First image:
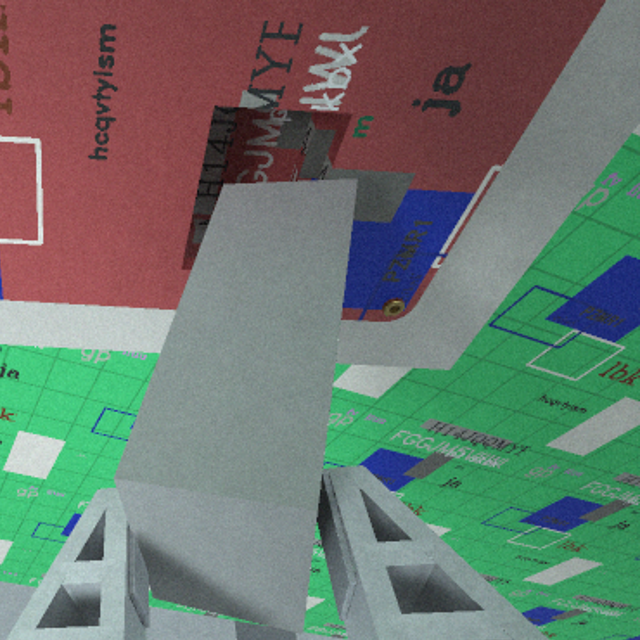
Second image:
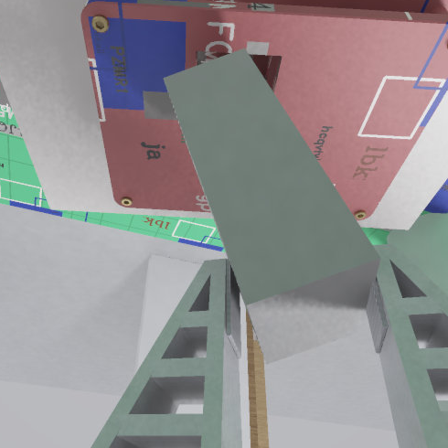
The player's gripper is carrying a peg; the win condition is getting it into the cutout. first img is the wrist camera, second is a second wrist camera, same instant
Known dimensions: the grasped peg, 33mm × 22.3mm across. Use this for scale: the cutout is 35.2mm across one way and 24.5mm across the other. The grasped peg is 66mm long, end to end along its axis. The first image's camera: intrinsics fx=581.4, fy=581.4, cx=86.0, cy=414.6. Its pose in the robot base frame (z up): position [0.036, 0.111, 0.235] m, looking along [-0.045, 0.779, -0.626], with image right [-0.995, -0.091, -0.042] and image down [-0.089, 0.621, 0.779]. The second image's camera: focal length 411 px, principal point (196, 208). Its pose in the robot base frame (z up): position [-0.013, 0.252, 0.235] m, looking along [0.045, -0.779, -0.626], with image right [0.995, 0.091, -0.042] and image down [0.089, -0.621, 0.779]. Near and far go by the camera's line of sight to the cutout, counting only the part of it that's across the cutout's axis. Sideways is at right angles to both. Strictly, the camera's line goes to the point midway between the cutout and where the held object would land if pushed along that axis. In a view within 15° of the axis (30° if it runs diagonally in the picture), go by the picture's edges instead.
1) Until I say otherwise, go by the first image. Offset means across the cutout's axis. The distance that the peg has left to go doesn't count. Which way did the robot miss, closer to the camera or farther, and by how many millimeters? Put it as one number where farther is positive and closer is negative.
+7.6 mm
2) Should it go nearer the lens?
Yes
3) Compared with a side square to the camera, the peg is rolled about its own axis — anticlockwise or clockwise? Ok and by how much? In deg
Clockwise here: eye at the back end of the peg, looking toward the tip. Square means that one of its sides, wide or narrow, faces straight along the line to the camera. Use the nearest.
9 degrees anticlockwise
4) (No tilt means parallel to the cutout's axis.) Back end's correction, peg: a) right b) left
a
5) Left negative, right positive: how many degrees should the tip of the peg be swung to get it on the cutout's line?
-16°
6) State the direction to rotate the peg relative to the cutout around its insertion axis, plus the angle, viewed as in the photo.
clockwise, 16°
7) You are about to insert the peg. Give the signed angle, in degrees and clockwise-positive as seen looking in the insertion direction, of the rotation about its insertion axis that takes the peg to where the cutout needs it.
+16°
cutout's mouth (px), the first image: (256, 200)
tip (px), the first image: (285, 261)
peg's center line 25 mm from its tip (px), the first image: (266, 349)
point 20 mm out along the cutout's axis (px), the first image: (272, 262)
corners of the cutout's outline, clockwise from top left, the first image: (214, 105), (352, 113), (290, 275), (181, 269)
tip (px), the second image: (216, 112)
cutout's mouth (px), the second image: (232, 104)
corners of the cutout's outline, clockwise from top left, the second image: (196, 51), (282, 56), (262, 147), (192, 143)
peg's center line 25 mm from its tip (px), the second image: (244, 171)
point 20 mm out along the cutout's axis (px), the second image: (233, 147)
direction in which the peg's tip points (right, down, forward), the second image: [-0.25, -0.74, 0.62]
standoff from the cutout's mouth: 11.5 mm
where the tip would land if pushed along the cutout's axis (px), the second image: (216, 88)
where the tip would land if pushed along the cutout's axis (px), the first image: (276, 227)
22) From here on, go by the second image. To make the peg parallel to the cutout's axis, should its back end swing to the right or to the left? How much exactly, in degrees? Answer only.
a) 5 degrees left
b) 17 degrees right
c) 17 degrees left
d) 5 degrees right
c
